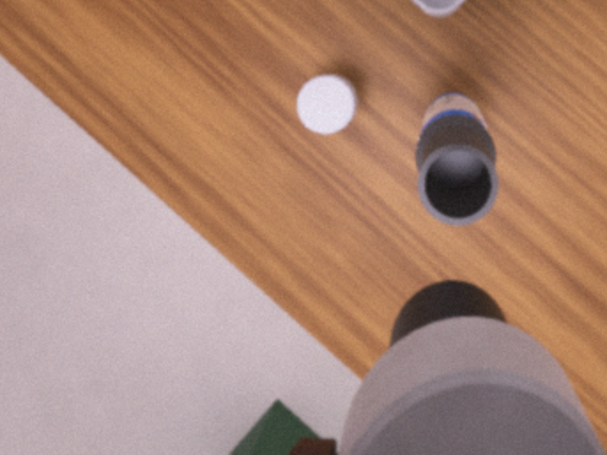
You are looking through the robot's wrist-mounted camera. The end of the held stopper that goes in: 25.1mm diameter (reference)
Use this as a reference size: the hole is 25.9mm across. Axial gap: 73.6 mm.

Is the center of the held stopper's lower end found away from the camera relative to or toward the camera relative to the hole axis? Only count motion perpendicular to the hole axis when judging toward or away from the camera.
Away
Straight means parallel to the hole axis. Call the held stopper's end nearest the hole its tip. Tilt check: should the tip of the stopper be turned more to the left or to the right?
right
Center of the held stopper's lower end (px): [450, 343]
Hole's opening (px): [457, 184]
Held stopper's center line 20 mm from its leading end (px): [463, 436]
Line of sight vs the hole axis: 20 degrees
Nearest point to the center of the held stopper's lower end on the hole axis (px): [468, 319]
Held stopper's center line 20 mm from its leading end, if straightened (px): [451, 447]
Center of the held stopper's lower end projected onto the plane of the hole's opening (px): [448, 196]
